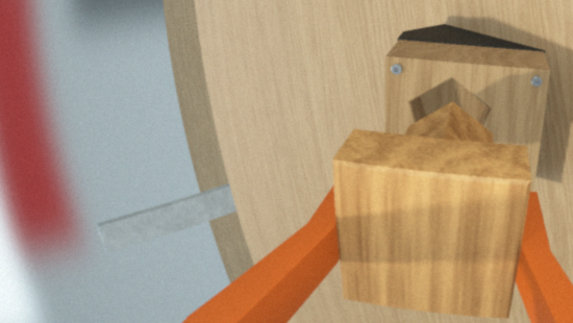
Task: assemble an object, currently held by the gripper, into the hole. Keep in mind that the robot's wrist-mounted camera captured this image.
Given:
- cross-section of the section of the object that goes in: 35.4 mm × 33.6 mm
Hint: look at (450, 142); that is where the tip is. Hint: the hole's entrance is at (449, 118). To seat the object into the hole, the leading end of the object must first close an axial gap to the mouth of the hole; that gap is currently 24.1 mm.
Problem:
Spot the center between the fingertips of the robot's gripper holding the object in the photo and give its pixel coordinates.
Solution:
(437, 201)
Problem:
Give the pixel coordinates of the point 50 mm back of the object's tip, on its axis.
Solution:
(435, 208)
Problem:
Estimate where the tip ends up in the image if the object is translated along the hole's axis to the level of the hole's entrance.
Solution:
(455, 119)
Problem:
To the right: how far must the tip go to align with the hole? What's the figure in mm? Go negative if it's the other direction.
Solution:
-2.7
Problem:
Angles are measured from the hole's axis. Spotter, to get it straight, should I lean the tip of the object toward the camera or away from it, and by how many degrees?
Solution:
Toward the camera, 2°
